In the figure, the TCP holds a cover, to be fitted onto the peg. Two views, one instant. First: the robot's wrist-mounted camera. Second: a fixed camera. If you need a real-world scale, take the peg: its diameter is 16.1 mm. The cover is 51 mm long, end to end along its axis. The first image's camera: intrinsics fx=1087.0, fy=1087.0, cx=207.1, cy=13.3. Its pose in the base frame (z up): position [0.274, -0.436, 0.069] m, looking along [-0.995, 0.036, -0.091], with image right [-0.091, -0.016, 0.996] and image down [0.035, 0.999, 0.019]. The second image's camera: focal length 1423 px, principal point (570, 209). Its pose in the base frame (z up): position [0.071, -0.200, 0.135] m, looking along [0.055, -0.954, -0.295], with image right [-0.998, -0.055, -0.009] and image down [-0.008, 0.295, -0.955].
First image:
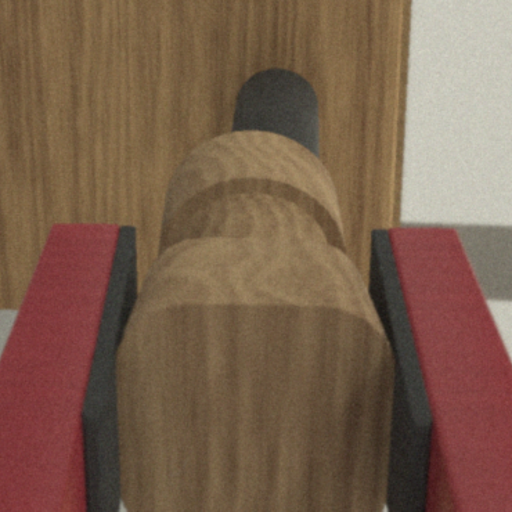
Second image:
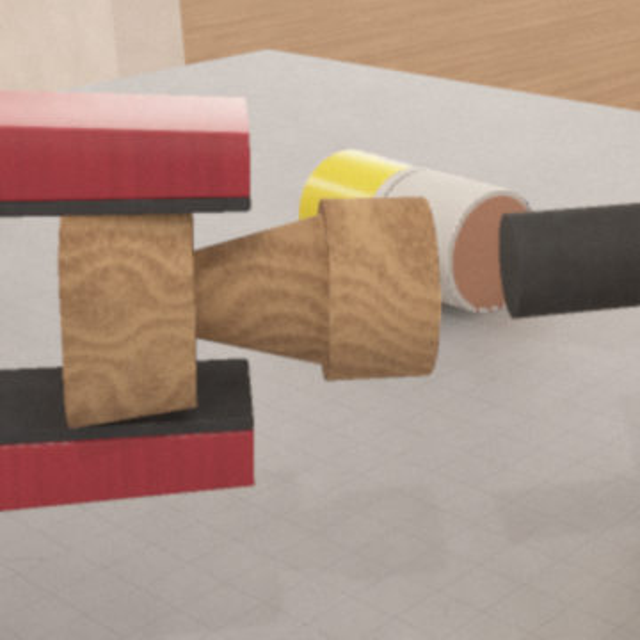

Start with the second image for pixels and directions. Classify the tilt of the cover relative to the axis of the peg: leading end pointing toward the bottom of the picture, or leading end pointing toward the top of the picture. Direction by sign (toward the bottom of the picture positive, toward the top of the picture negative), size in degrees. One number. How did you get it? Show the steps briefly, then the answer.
Leading end at (426, 285)
50 mm back along its center line: (77, 298)
If it were straight, that would be at (79, 318)
The difference has a component of 19.7 px toward the top of the picture
At about 7.02 px/mm, that's 19.7 / 7.02 = 2.8 mm
Its tail end leans asin(2.8 / 50) = 3° that way, so its leading end points toward the bottom of the picture
=> +3
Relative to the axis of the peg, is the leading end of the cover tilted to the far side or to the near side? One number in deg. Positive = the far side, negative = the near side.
+1
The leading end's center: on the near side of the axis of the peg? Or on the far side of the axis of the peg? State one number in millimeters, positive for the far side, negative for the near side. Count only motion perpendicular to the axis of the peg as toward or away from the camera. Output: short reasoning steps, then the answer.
The second image: leading end at (426, 285), peg at (508, 266)
The first image: leading end at (251, 208), peg at (271, 183)
Let g be the gap along the axis, d the offset away from the second image's camera, and s the offset downward in the second image
s ≈ 1.8 mm
In the second image it looks 12.6 mm out along the axis: 0.98 g + 0.18 d = 12.6
In the first image it looks 4.1 mm out along the axis: 0.47 g - 0.81 d + 0.35 s = 4.1
Solving: g = 12.3 mm, d = 2.9 mm
=> +2.9
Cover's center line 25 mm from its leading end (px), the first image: (252, 300)
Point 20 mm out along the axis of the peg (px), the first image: (266, 246)
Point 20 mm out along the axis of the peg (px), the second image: (376, 278)
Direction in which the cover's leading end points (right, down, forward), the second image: [0.97, -0.02, 0.25]
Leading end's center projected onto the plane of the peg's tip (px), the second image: (506, 278)
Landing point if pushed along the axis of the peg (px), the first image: (255, 171)
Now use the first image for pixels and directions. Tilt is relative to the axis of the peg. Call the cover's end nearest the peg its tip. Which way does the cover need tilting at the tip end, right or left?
Right
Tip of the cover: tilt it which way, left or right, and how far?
3° to the right
